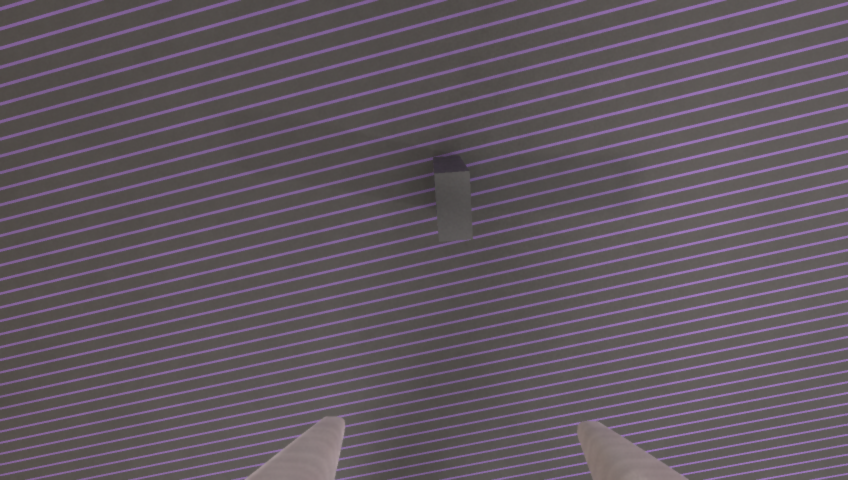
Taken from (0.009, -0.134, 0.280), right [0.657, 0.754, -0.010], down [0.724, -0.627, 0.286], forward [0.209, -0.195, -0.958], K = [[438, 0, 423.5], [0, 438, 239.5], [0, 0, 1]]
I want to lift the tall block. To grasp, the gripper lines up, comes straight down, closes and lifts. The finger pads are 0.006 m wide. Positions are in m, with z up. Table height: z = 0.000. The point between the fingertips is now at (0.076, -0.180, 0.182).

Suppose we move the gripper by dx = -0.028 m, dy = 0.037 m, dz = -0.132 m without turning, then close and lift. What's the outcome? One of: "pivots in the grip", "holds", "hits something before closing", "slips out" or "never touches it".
holds
